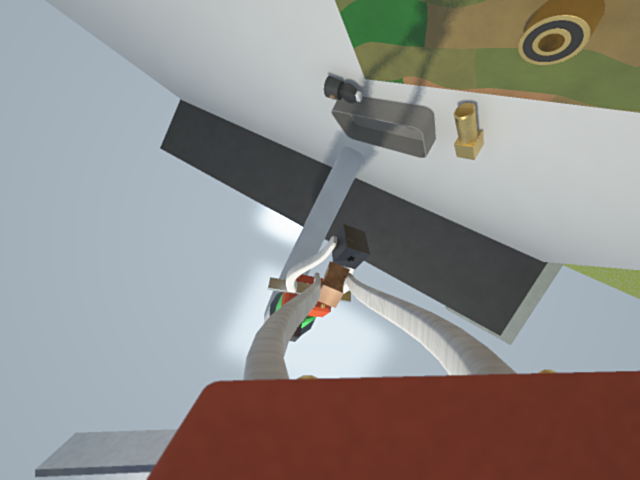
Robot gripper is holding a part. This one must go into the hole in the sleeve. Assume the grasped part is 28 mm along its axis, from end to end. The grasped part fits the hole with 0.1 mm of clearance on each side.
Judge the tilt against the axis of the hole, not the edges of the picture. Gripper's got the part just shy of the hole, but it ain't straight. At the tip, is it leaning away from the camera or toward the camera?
Away
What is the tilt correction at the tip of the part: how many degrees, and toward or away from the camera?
12° toward the camera
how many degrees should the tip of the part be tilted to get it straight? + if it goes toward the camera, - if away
+12°
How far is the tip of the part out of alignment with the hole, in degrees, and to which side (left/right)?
17 degrees, right
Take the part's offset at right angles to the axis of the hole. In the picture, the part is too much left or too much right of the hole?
Too much left
